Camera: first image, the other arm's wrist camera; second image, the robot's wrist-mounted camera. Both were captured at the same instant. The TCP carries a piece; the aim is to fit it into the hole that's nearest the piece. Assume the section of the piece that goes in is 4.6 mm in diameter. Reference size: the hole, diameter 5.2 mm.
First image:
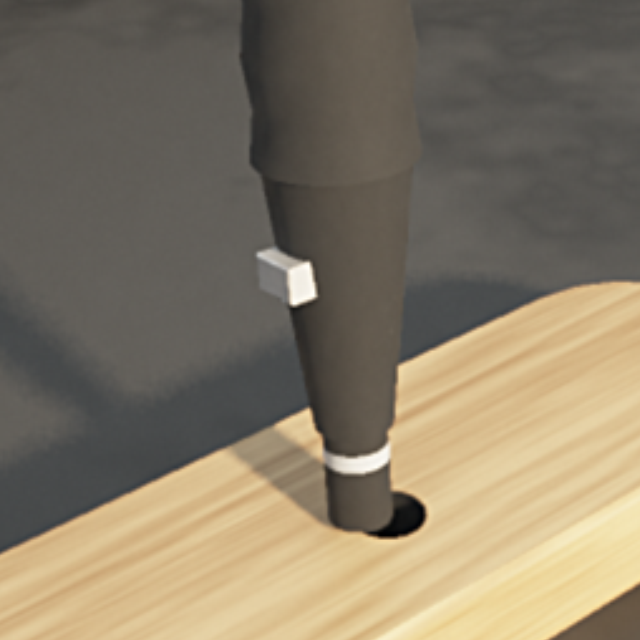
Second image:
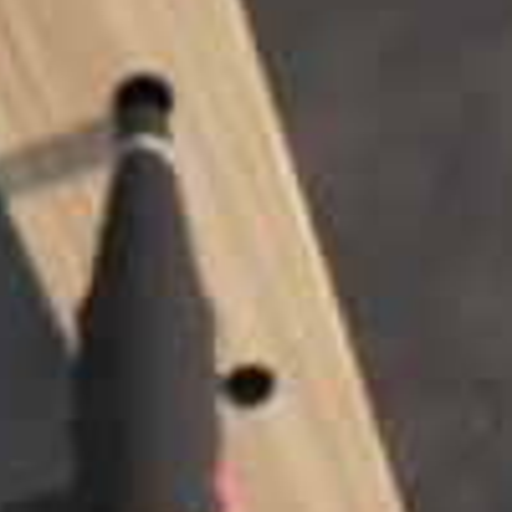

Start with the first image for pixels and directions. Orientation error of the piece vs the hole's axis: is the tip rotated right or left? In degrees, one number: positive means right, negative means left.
2.2
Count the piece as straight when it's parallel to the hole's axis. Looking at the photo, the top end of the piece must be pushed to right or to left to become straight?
right
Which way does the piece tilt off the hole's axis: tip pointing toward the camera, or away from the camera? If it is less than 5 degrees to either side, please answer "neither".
Toward
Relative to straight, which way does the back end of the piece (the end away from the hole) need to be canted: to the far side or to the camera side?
Camera side
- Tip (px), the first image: (360, 516)
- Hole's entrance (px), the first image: (388, 514)
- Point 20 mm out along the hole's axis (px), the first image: (385, 271)
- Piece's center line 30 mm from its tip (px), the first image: (332, 106)
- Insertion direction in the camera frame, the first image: [0.00, 0.82, 0.57]
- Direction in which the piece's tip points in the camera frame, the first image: [0.04, 0.88, 0.47]
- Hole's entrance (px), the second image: (142, 102)
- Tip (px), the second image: (143, 128)
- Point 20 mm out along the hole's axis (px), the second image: (177, 245)
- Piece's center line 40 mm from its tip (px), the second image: (147, 439)
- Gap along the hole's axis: 0.4 mm
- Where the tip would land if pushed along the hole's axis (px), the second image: (142, 125)
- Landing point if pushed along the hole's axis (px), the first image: (360, 521)
